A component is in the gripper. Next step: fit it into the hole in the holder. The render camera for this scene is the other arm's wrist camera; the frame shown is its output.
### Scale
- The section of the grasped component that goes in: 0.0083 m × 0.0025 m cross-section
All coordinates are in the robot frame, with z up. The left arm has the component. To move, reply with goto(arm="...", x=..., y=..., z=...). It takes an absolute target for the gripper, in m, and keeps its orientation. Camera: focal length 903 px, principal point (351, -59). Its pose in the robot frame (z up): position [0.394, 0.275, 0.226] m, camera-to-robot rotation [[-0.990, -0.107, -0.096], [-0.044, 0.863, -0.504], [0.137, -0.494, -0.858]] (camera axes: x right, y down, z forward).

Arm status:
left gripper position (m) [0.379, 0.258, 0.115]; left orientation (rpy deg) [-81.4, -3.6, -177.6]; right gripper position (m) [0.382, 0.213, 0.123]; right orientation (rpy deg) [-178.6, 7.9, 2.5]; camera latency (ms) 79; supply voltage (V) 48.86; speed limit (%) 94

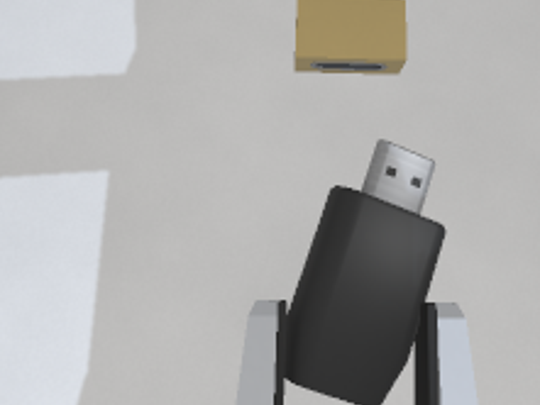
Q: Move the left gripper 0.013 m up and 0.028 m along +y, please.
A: goto(arm="left", x=0.379, y=0.286, z=0.128)
